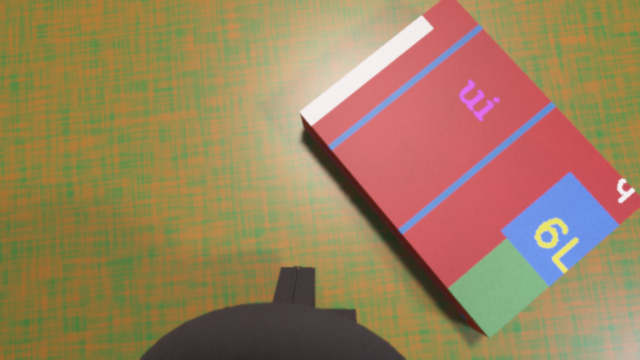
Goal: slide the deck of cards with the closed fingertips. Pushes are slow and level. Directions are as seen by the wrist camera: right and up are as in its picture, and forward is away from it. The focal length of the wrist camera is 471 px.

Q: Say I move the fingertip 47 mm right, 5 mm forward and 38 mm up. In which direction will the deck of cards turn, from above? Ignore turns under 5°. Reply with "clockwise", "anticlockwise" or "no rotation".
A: no rotation

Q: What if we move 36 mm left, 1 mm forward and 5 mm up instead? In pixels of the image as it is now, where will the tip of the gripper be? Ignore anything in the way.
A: [183, 280]
